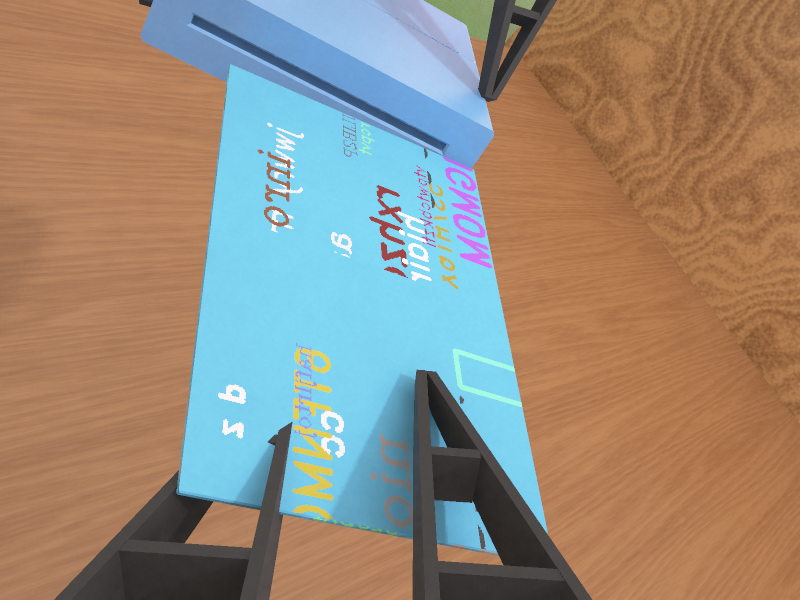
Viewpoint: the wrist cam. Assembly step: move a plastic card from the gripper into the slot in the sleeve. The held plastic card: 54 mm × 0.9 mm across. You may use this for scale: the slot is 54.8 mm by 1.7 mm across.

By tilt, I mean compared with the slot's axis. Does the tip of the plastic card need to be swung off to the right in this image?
Yes.
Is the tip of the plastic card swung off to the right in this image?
No.
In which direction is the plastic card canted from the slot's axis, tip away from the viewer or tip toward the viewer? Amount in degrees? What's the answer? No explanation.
toward, 10°
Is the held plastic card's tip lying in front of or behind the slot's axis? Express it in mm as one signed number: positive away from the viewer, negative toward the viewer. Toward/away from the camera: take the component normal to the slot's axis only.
4.7
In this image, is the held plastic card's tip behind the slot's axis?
yes
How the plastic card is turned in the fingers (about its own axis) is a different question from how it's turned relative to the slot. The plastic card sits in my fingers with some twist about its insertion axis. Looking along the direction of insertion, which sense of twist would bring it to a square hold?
Counterclockwise
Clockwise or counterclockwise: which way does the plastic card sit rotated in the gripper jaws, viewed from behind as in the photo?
Clockwise
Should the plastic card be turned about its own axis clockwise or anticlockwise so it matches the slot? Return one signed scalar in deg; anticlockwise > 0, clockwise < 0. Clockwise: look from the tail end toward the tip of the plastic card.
0
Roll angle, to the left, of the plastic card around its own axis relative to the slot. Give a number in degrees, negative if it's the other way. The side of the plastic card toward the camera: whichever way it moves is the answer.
0
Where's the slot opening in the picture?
(325, 88)
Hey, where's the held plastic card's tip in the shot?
(359, 121)
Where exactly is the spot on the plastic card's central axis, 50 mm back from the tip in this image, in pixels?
(371, 316)
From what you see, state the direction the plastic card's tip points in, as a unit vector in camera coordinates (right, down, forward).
[-0.07, -0.75, 0.66]
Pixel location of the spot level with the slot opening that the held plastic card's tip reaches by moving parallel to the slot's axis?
(360, 113)
